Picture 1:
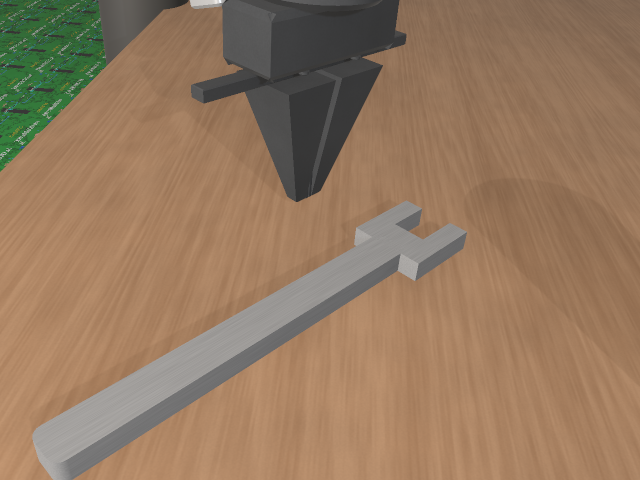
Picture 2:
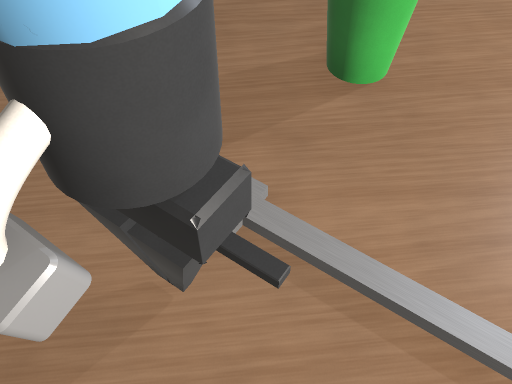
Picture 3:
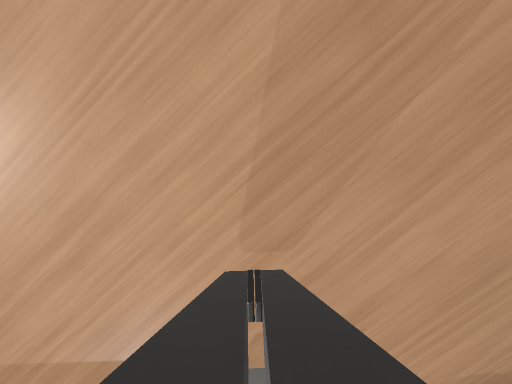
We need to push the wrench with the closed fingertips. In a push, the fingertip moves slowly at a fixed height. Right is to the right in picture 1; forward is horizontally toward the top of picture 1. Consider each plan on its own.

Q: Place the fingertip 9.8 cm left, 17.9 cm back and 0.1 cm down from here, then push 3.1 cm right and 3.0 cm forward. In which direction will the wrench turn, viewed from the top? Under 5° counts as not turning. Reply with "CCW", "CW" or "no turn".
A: no turn

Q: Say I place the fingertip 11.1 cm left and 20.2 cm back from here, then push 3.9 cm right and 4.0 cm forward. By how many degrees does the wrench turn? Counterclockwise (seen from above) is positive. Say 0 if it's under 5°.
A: 0

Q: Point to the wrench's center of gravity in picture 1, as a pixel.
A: (303, 303)

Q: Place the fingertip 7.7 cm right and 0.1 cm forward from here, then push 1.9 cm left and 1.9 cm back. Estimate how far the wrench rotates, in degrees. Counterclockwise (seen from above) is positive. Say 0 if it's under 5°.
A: 0

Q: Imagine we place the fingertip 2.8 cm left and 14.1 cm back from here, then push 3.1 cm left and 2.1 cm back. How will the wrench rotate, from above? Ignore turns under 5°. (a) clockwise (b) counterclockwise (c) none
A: c

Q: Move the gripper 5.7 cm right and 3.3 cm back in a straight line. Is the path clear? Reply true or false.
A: false
